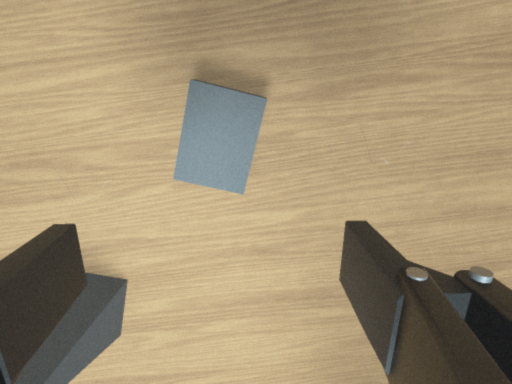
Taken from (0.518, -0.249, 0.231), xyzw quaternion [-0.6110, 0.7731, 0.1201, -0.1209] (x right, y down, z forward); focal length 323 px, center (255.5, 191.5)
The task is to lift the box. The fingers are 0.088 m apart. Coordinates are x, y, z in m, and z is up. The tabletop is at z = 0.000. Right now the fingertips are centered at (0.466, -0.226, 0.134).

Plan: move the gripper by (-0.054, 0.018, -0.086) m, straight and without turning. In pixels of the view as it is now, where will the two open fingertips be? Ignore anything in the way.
(150, 263) and (287, 261)

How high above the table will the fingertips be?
0.049 m

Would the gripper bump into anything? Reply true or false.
false

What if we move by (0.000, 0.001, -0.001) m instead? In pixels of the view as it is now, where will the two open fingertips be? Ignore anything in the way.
(81, 255) and (339, 251)

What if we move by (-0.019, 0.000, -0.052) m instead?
(145, 235) and (318, 232)

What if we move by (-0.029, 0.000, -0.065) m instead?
(158, 239) and (315, 237)
